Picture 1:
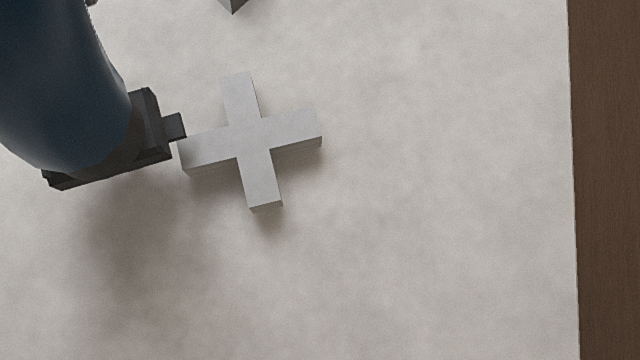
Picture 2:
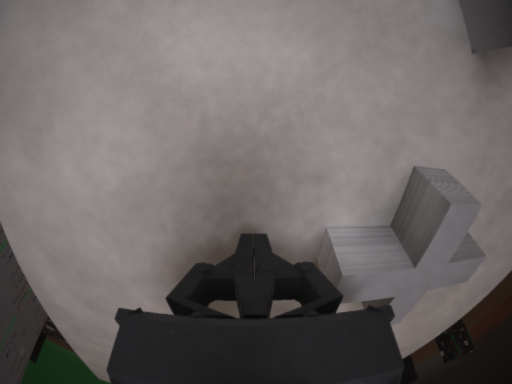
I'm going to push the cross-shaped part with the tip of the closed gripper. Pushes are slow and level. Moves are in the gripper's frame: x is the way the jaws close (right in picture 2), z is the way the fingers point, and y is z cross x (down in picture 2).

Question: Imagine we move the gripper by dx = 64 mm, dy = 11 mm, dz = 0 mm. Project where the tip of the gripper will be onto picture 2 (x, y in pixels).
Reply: (369, 255)

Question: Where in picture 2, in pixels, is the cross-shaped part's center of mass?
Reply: (409, 259)

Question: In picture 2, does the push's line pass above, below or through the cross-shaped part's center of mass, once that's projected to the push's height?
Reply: Through it

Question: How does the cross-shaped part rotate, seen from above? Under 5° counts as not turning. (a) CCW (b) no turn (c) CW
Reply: b

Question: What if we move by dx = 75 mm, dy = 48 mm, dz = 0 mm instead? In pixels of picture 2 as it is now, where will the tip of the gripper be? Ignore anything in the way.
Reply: (367, 291)

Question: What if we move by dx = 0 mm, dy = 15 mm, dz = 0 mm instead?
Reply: (254, 266)

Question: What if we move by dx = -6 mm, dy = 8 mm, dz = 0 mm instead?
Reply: (242, 257)

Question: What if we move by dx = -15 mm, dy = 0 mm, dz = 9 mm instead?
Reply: (224, 233)
